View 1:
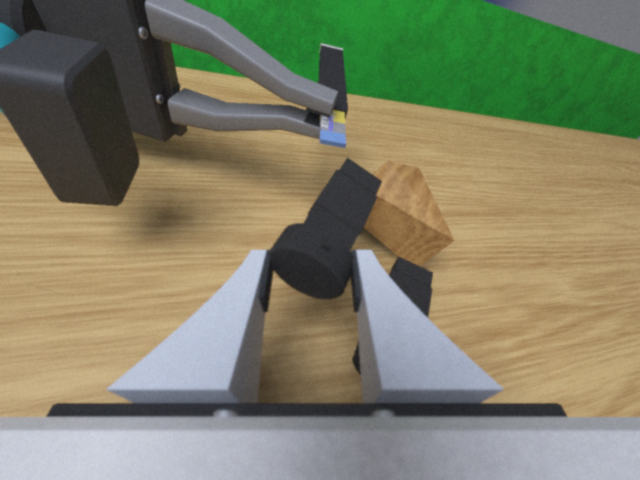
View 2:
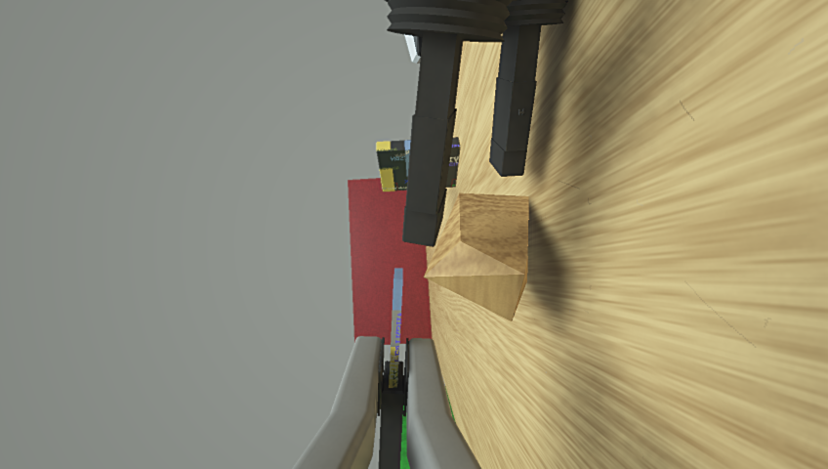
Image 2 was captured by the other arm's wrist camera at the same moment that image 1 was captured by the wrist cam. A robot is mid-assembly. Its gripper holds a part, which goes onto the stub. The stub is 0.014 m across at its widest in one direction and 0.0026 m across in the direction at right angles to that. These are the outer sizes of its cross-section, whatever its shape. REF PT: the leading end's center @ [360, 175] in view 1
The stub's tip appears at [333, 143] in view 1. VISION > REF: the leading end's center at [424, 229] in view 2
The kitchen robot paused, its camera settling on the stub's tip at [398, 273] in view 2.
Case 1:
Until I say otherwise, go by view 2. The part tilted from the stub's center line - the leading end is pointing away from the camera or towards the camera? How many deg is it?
23° away

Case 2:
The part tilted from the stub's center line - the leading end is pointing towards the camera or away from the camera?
away

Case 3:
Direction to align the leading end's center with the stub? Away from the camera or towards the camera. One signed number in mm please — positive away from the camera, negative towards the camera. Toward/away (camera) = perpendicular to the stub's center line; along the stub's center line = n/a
-17

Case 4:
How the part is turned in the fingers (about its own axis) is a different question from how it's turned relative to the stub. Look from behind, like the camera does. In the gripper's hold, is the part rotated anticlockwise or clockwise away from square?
It's rotated clockwise by 24 degrees.

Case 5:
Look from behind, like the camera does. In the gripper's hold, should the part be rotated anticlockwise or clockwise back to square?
It should be rotated anticlockwise by 24 degrees.

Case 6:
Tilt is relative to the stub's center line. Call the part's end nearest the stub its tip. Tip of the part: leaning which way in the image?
Left

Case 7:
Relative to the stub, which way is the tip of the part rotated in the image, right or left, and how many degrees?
Left, 2 degrees

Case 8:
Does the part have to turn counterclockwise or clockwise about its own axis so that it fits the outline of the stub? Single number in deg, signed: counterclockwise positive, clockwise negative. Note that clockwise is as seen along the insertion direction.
12

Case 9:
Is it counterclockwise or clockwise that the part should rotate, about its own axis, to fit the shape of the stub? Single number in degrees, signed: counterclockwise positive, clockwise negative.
12
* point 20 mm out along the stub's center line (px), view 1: [333, 167]
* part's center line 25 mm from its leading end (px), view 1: [344, 204]
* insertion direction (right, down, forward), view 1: [0.02, -0.79, 0.61]
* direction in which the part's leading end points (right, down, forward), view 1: [0.40, -0.69, 0.61]
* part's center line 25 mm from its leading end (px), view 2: [431, 158]
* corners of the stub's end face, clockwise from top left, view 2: [394, 267], [402, 268], [402, 279], [393, 278]
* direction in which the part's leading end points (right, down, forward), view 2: [-0.08, 0.86, 0.51]
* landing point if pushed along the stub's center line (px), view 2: [422, 263]
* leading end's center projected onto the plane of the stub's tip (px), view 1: [358, 161]
